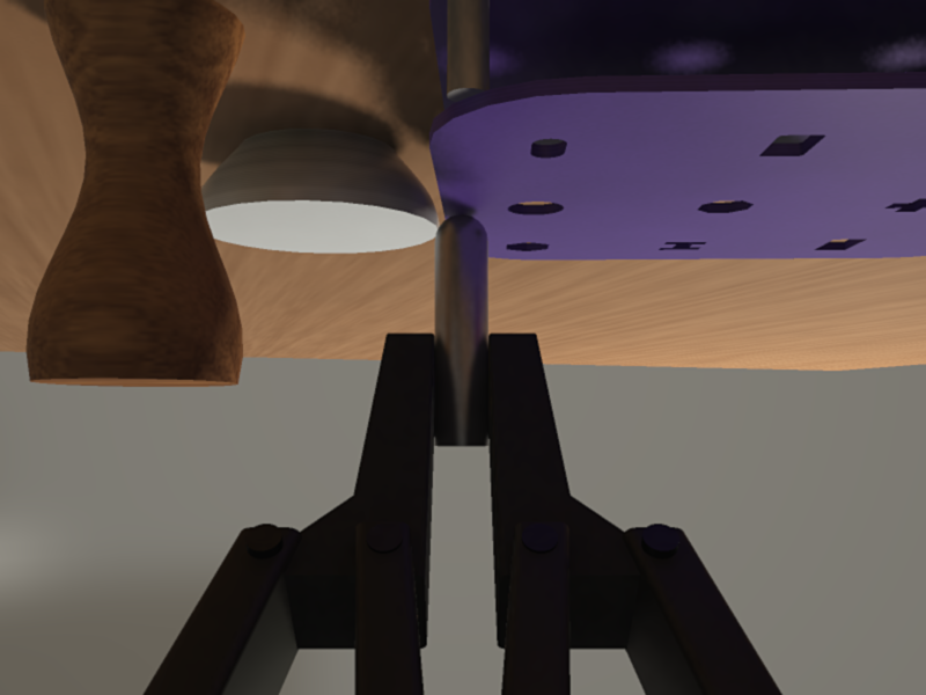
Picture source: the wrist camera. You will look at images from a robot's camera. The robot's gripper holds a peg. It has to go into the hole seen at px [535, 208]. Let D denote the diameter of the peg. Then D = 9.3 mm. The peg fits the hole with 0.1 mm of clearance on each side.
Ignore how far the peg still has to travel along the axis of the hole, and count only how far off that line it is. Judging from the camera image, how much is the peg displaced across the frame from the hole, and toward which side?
12.8 mm toward the left
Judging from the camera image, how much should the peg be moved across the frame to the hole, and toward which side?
12.8 mm toward the right
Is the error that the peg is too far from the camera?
Yes
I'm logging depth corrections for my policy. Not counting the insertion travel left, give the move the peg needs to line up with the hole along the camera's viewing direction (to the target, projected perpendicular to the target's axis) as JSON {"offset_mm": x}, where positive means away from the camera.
{"offset_mm": -3.9}
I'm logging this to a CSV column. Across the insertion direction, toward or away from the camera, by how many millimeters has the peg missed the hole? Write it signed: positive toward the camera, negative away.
-3.9
